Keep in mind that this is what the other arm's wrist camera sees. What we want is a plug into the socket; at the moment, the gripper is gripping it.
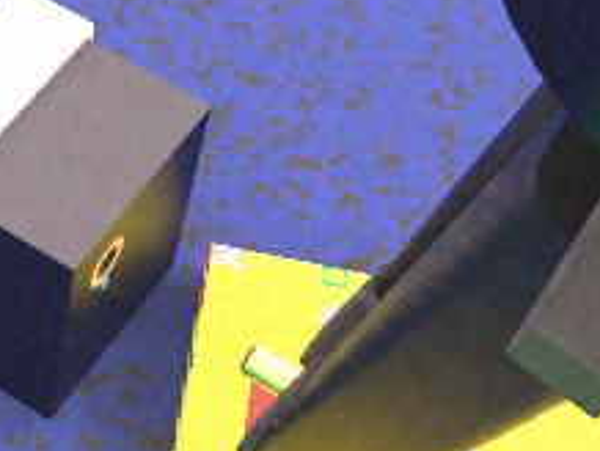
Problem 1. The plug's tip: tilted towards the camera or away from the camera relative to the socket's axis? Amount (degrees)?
Towards, 2°
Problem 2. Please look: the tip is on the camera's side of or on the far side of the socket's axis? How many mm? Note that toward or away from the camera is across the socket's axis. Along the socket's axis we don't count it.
Camera's side, 1 mm
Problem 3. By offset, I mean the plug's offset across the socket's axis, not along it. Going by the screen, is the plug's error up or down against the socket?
The error is down on the screen.
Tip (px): (246, 356)
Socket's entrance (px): (106, 262)
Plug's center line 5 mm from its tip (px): (275, 374)
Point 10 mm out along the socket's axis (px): (161, 295)
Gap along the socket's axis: 26 mm
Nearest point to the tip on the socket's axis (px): (252, 348)
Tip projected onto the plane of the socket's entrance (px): (100, 269)
